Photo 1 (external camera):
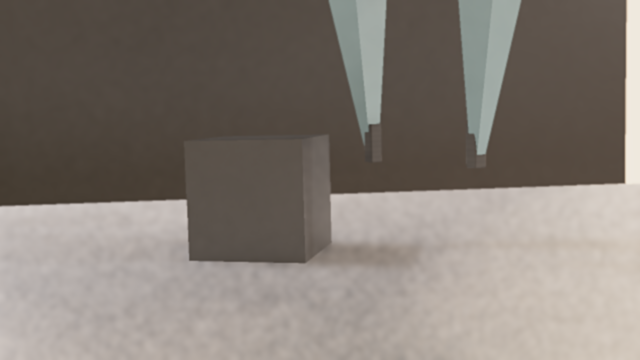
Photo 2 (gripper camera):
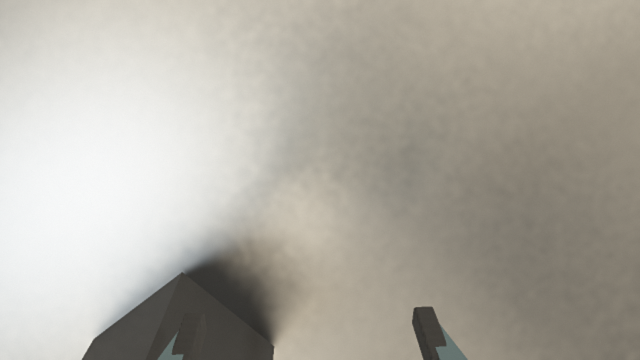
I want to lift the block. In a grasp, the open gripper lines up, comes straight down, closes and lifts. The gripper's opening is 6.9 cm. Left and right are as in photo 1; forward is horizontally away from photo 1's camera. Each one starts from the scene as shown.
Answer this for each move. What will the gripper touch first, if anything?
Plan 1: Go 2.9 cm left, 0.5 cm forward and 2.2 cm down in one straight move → The block
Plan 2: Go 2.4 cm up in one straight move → Nothing
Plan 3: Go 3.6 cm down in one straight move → Nothing
